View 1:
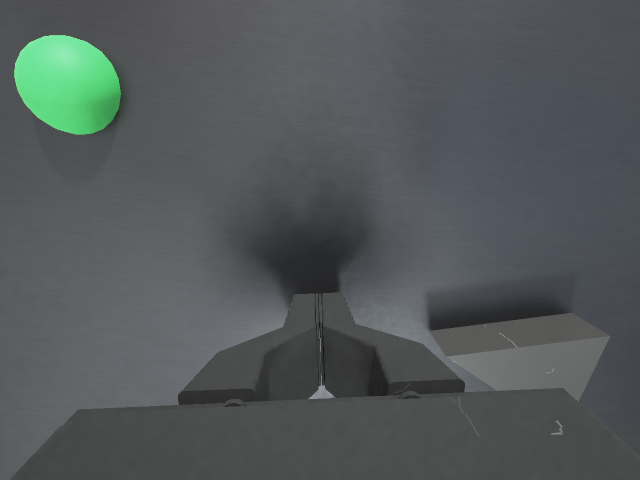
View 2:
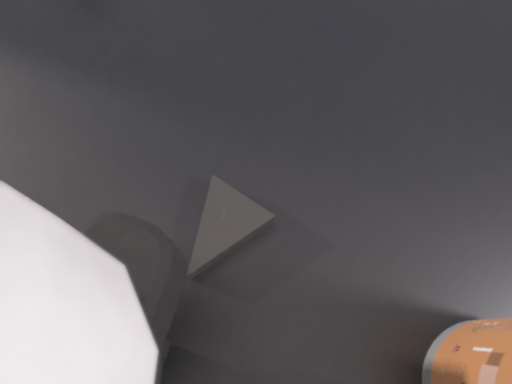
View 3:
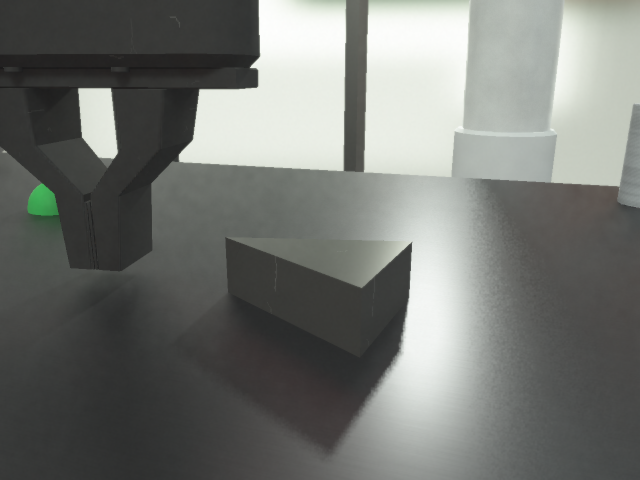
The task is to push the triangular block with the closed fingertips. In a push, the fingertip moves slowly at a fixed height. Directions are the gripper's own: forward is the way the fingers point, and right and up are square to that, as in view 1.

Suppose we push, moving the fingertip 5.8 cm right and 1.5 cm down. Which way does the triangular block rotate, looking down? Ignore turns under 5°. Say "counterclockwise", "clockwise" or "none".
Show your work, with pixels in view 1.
The push goes from (319, 321) to (467, 349).
In view 1, it goes mostly right.
The center of mass is at (524, 362). Projected to the push's height, it's at (519, 357).
The push's line passes through the center of mass.
Pushing right, through the center of mass, slides it with almost no turn.
Answer: none

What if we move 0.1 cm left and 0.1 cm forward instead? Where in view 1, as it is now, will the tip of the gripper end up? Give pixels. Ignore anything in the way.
(317, 321)

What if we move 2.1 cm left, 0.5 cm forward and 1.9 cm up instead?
(262, 271)

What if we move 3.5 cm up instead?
(315, 230)

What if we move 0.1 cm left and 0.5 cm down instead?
(316, 333)
